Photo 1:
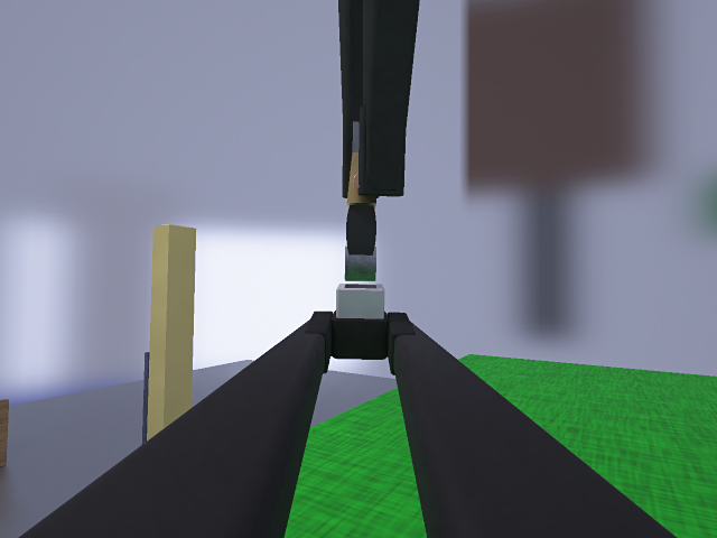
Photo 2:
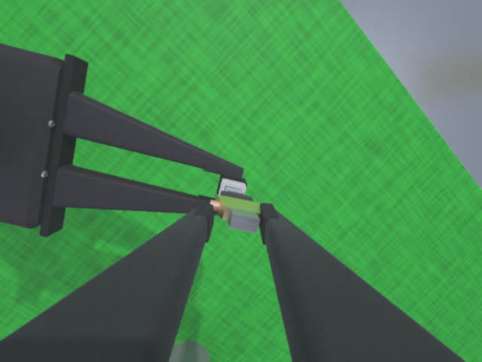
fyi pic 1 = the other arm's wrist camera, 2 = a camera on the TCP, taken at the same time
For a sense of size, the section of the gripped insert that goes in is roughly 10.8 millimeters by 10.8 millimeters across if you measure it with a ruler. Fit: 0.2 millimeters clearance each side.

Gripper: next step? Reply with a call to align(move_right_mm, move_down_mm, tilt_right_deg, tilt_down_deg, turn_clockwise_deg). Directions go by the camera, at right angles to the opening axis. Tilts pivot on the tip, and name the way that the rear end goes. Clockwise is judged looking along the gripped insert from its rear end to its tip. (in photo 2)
align(-0.1, 0.2, -5, -1, 0)

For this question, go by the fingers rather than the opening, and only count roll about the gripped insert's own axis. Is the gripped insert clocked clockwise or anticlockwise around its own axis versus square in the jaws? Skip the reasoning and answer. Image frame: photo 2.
Clockwise
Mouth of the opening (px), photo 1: (360, 286)
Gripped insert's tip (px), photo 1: (360, 281)
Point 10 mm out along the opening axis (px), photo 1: (361, 258)
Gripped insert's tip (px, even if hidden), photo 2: (231, 195)
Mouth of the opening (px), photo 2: (231, 195)
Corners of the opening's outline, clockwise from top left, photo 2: (225, 185), (241, 189), (237, 205), (221, 201)
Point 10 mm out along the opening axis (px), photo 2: (232, 199)
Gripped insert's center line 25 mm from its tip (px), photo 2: (236, 206)
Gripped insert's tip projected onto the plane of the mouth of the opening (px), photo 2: (231, 195)
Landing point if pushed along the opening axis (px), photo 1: (360, 286)
